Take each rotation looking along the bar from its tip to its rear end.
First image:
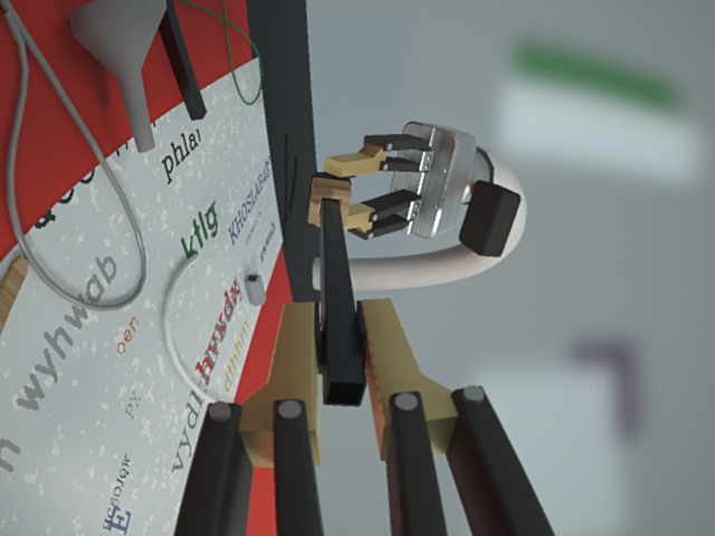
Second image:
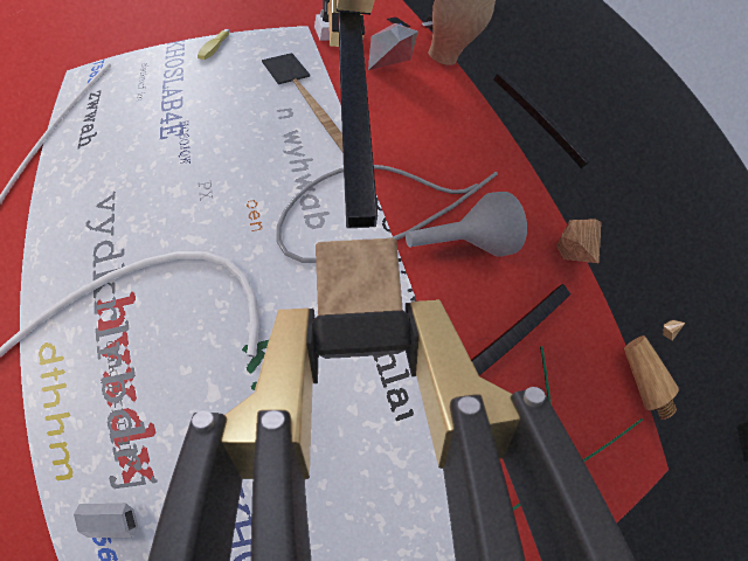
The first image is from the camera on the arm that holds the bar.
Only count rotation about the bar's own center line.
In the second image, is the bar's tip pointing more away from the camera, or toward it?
Toward

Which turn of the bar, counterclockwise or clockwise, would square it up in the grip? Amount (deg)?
Clockwise, 10°
